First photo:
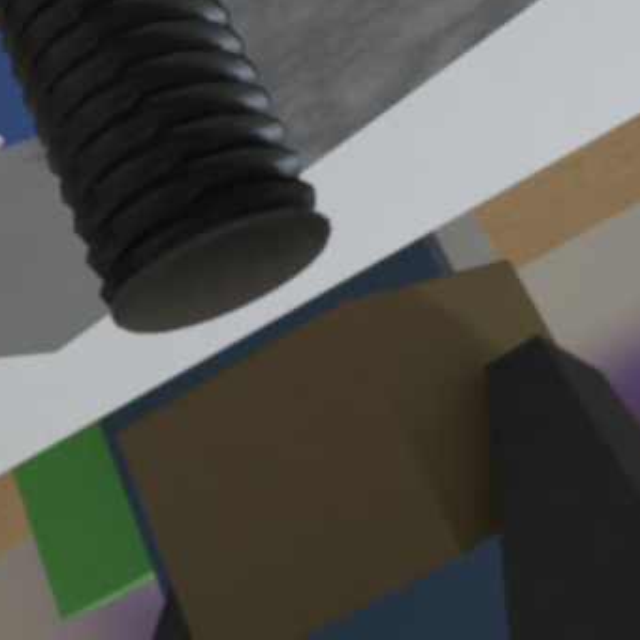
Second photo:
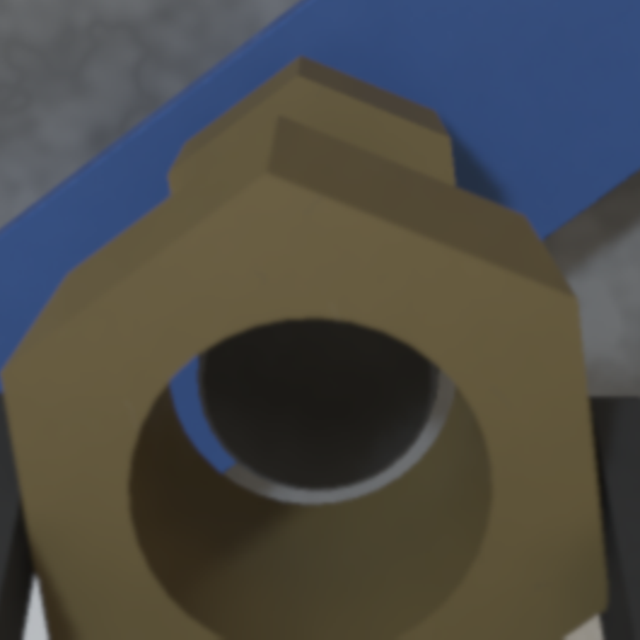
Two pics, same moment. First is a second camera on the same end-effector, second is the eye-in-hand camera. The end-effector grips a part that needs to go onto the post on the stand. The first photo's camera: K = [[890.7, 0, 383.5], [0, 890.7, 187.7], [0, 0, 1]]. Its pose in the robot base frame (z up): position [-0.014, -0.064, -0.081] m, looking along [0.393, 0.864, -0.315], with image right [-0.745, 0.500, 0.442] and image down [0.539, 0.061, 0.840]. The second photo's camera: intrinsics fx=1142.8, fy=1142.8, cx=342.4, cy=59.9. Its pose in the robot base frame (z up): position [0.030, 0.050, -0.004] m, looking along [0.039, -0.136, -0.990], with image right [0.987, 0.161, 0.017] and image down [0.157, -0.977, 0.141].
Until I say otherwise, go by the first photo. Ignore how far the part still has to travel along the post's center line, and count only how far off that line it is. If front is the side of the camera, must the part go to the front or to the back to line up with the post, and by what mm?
To the front, 4.0 mm.

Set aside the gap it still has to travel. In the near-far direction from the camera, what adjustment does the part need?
Move it nearer the camera.
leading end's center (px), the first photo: (316,367)
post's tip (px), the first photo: (229,281)
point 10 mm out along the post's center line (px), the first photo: (269,373)
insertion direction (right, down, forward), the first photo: [-0.44, -0.84, 0.31]
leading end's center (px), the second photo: (313,368)
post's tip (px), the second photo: (317,381)
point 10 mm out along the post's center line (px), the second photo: (316,430)
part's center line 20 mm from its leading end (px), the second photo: (310,489)
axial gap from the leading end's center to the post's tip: 10.7 mm
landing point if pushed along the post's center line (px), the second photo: (314,322)
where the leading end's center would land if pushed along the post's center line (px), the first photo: (273,274)

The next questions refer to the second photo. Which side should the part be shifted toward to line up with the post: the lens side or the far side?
the far side

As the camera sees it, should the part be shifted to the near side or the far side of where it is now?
the far side
